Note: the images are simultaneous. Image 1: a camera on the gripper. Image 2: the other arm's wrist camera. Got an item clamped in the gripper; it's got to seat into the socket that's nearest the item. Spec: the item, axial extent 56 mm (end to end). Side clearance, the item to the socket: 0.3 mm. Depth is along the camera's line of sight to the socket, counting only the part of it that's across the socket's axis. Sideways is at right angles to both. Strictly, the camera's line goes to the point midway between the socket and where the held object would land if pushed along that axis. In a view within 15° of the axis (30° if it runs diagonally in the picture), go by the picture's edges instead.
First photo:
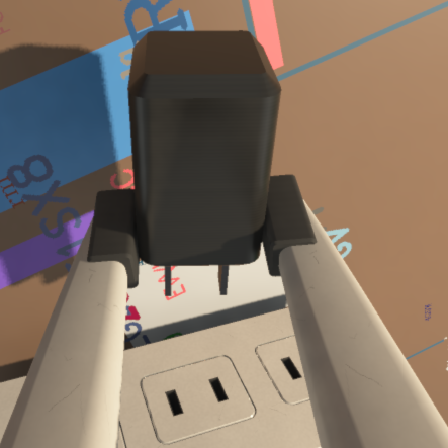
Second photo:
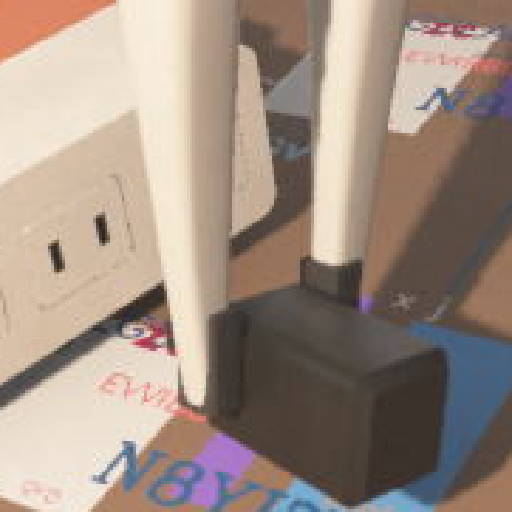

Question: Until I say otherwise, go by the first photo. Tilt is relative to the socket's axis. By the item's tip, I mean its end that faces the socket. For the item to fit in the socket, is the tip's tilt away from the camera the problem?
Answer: Yes

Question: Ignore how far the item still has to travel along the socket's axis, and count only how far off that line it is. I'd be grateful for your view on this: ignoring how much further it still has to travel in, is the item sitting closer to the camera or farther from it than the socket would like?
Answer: farther

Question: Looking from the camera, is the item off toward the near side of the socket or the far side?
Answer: Far side

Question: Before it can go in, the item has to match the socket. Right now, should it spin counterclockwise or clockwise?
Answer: counterclockwise
